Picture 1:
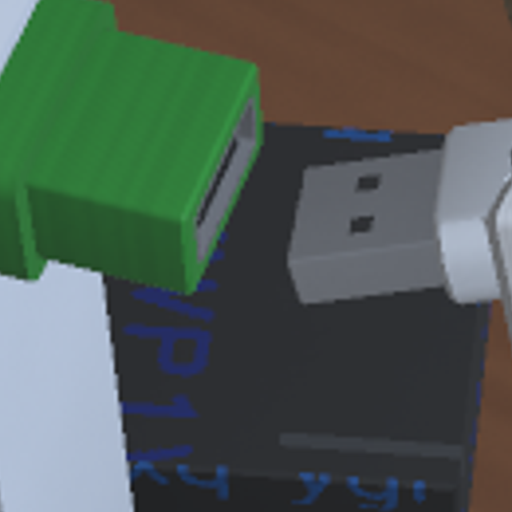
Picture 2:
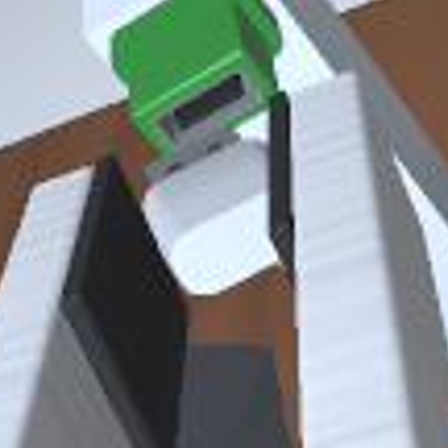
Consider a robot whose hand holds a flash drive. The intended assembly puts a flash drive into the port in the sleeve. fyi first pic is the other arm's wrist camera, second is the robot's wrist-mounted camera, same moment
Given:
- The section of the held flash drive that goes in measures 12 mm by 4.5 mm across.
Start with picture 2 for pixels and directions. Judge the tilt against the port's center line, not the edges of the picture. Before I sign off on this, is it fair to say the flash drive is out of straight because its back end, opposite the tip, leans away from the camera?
No
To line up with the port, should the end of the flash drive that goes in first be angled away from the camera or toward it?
toward
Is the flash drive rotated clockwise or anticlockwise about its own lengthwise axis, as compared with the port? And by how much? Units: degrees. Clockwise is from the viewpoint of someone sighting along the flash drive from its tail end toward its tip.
clockwise, 11 deg
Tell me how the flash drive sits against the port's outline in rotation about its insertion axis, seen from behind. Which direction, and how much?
Clockwise, 11 degrees
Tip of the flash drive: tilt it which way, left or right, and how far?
8° to the right
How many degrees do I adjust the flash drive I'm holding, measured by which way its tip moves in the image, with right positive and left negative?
8°
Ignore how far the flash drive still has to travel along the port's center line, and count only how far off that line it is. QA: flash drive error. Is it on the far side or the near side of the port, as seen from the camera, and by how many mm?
Far side, 2.0 mm
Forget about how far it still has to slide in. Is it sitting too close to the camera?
No
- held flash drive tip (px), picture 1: x=301, y=236
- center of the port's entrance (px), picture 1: x=226, y=179
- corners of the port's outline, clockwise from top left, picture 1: x=250, y=100, x=254, y=142, x=200, y=259, x=196, y=217
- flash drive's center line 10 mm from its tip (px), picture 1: x=425, y=219
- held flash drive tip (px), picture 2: x=194, y=160
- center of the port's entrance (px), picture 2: x=207, y=109
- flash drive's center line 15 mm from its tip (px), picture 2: x=217, y=197
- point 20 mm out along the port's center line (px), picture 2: x=224, y=209
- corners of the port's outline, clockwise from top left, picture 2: x=154, y=120, x=238, y=71, x=259, y=98, x=176, y=146
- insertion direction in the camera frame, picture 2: [-0.06, -0.55, 0.83]
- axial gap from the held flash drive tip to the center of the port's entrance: 7.4 mm
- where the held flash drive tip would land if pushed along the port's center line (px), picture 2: x=188, y=125
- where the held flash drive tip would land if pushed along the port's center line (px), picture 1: x=212, y=214
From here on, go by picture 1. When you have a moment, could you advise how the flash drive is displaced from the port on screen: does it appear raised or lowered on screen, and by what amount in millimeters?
Lowered, 2.9 mm
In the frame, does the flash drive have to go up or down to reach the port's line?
It has to go up in the frame.
